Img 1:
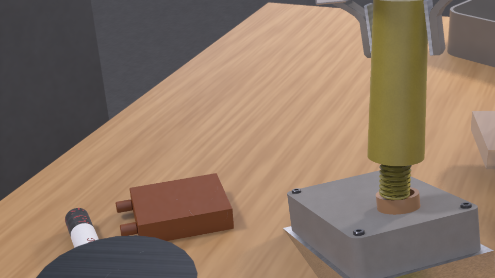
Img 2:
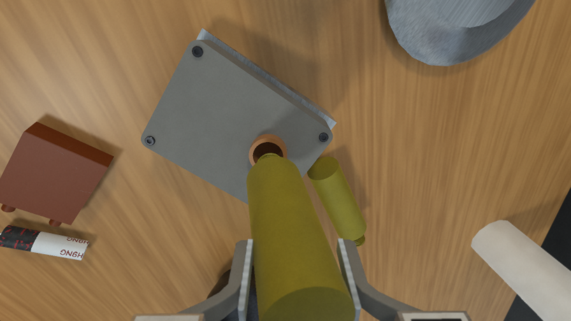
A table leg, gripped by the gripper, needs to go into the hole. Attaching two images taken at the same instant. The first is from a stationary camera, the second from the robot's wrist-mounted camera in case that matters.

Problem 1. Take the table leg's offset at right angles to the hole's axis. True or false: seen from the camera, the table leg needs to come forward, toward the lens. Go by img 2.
True
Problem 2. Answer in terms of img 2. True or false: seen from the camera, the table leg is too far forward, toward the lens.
False
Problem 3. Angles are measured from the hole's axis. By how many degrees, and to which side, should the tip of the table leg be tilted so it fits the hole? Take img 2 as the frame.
8° to the right
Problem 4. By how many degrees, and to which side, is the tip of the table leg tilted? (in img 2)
8° to the left
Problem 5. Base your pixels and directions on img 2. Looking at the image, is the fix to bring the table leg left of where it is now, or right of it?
The fix is to bring it left.
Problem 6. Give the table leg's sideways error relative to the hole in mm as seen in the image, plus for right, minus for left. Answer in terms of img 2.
+1.6 mm
